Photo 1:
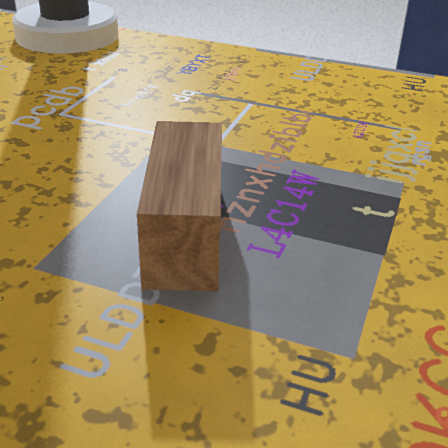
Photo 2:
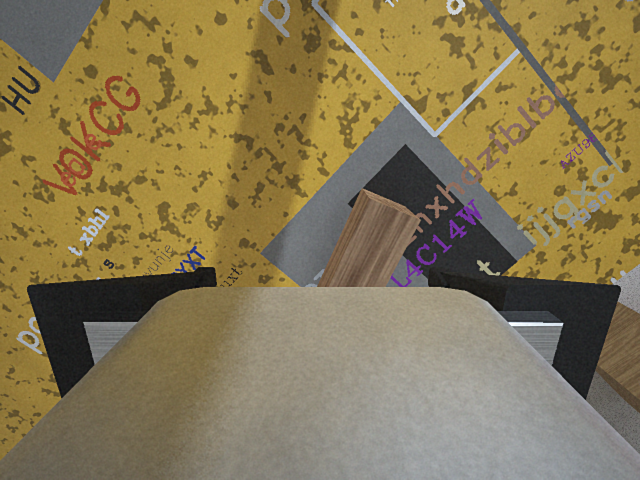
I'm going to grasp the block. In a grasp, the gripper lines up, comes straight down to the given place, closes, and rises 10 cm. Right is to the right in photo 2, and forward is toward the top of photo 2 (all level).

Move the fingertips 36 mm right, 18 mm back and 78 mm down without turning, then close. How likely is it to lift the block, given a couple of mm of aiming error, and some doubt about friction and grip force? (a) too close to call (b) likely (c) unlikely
a

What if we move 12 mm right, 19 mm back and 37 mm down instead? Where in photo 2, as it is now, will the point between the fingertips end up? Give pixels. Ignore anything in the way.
(345, 280)

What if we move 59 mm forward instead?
(322, 108)

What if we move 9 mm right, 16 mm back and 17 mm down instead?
(342, 292)

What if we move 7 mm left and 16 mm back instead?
(304, 312)

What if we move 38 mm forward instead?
(322, 176)

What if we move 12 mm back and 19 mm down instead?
(322, 282)

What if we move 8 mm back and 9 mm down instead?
(322, 285)

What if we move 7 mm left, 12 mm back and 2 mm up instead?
(303, 306)
